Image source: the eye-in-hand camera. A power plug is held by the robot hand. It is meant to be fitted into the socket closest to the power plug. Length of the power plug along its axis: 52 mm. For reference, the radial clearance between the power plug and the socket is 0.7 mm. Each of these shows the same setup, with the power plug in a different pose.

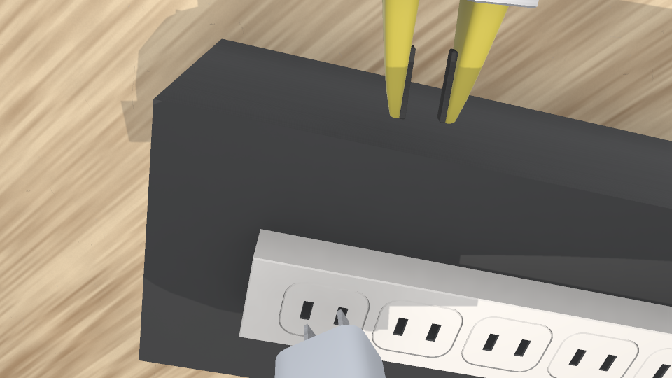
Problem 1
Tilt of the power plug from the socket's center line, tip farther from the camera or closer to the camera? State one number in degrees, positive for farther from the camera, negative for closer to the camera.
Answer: -1
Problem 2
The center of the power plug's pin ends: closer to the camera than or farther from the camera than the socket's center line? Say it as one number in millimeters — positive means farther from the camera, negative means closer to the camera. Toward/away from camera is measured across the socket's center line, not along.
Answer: -5
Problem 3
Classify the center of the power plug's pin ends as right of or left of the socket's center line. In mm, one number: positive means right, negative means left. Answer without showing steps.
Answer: 1
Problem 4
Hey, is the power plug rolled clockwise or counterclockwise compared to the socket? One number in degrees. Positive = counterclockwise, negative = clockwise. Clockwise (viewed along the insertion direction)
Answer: 39
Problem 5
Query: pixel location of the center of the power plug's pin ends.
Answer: x=326, y=322

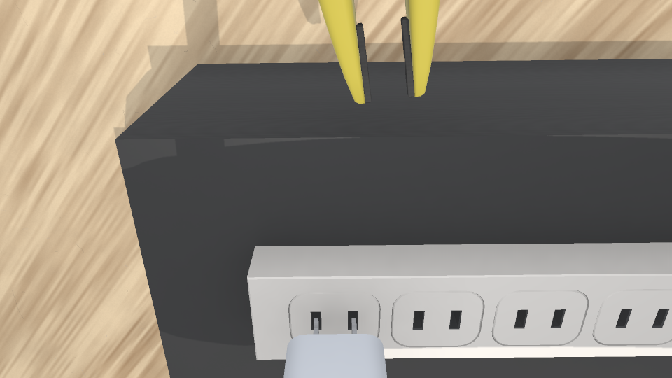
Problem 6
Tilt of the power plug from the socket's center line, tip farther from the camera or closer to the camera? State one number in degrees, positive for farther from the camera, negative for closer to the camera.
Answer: 0
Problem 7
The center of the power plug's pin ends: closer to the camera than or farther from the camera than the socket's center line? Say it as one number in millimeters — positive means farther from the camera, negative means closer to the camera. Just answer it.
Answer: 0
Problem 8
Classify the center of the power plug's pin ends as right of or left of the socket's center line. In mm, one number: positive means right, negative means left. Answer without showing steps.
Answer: 0
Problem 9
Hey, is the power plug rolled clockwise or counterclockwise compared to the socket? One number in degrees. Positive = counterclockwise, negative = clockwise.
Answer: 0
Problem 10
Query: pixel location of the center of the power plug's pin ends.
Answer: x=335, y=324
